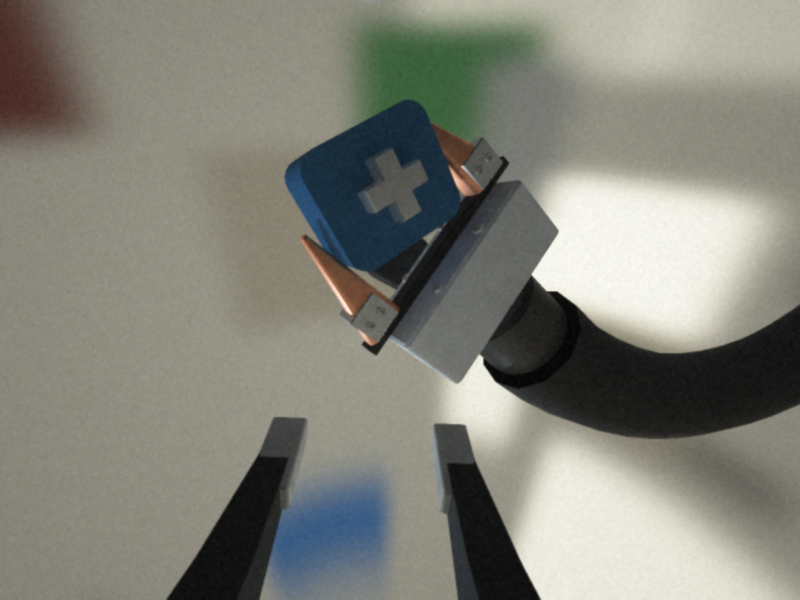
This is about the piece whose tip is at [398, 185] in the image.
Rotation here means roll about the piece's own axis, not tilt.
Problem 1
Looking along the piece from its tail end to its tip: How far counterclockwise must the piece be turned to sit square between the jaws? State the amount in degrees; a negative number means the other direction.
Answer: -21

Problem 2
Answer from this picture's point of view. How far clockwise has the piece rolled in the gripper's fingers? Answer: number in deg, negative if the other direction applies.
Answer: 21

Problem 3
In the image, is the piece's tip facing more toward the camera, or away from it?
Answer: toward
